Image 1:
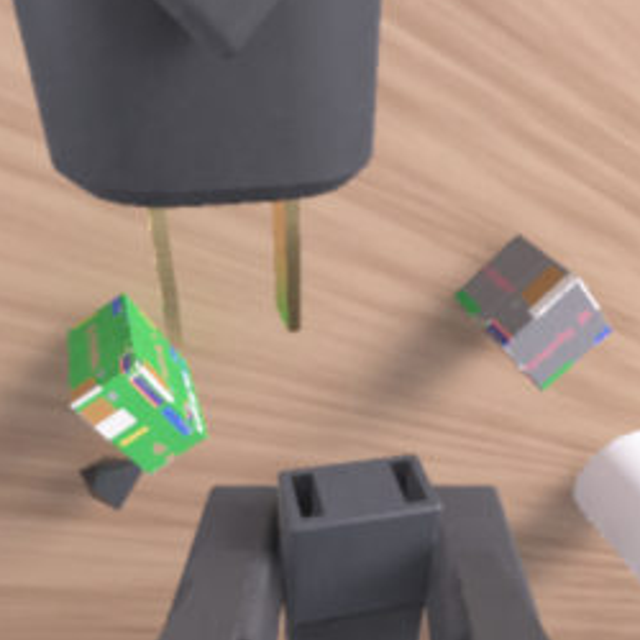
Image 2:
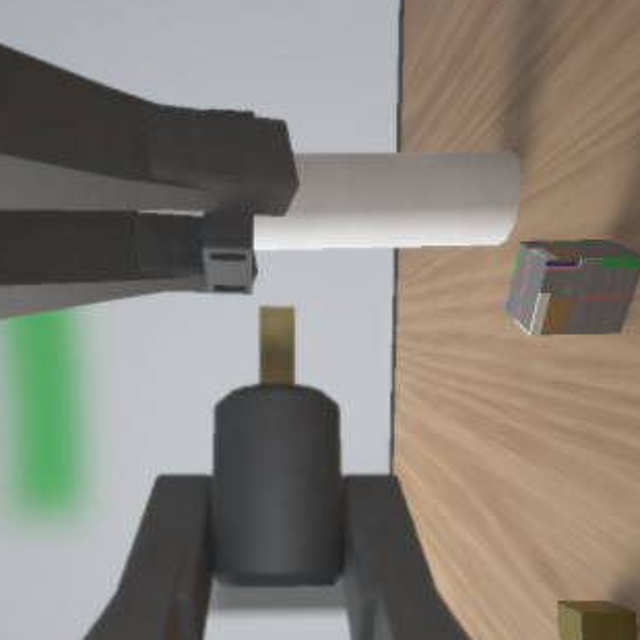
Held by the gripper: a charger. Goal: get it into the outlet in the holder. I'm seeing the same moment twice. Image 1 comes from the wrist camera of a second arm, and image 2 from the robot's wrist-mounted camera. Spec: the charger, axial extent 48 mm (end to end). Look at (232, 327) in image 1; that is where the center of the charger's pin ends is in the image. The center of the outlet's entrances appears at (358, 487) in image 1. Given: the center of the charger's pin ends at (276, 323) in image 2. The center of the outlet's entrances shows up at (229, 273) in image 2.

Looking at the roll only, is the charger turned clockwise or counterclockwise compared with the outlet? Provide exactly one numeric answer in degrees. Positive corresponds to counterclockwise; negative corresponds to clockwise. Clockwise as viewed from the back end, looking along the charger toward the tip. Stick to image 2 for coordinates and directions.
3
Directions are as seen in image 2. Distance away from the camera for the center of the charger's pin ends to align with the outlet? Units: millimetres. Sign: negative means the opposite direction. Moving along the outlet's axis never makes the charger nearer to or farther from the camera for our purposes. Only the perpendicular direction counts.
12.8
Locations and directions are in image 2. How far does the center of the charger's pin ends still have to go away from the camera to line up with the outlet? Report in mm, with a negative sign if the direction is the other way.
12.8
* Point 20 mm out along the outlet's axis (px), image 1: (366, 344)
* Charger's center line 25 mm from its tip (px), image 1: (210, 73)
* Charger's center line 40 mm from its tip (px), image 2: (277, 536)
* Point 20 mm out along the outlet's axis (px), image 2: (227, 358)
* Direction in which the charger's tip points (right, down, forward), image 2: [-0.01, -0.97, 0.24]
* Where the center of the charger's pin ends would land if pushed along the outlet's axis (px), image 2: (276, 239)
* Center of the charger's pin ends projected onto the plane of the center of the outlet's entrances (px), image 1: (243, 450)
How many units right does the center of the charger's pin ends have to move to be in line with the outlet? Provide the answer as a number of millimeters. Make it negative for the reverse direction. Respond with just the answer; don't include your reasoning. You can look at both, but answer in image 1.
14.3
